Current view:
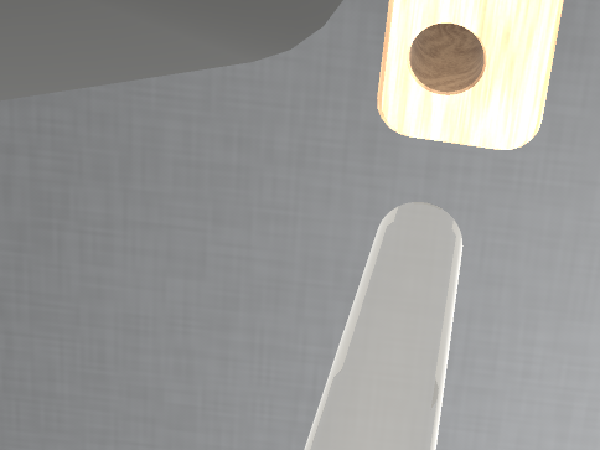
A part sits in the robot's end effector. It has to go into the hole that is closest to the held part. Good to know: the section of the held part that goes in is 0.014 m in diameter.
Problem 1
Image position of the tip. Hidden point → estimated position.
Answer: (419, 241)
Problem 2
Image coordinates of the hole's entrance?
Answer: (446, 58)
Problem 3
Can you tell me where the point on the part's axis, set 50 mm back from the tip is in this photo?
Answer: (380, 410)
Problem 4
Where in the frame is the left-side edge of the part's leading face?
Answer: (381, 235)
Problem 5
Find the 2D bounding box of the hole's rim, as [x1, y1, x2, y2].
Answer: [408, 23, 484, 93]
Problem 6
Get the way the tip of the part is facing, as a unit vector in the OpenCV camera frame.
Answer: [0.07, -0.16, 0.99]
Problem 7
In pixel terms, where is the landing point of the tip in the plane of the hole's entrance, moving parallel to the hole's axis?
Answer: (443, 62)
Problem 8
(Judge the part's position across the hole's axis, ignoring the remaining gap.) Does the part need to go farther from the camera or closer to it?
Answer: Closer to the camera, by 1 mm.
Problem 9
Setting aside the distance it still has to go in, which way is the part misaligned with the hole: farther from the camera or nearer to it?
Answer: Farther
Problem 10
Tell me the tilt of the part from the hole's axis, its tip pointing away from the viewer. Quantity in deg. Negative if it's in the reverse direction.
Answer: 10
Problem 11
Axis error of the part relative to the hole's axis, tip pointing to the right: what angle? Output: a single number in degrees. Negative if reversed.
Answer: 2
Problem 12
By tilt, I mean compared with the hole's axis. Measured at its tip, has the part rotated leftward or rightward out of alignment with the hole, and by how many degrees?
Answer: Rightward, 2°
